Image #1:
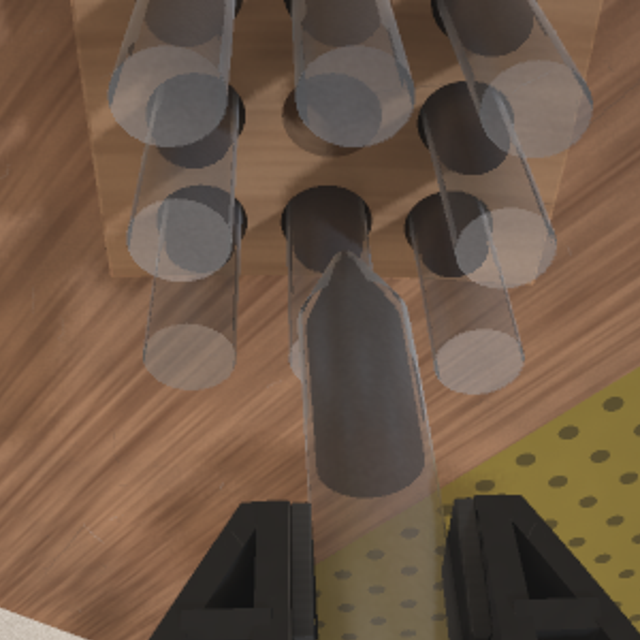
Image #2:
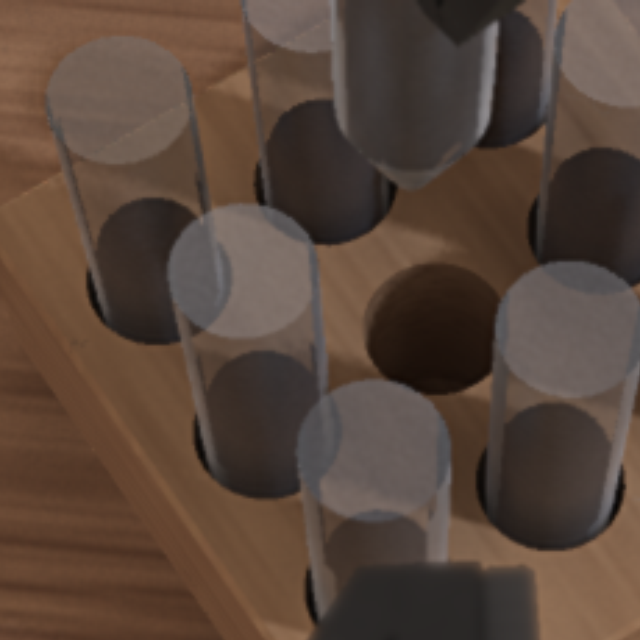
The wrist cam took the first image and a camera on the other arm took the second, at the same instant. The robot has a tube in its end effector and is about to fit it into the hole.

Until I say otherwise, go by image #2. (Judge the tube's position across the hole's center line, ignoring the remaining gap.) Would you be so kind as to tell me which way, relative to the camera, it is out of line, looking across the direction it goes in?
Toward the camera
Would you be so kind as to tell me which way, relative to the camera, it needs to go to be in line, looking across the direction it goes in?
Away from the camera
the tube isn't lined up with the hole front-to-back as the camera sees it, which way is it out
forward, toward the camera
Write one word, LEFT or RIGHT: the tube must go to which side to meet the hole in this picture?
RIGHT
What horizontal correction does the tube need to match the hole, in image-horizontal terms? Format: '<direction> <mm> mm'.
right 3 mm
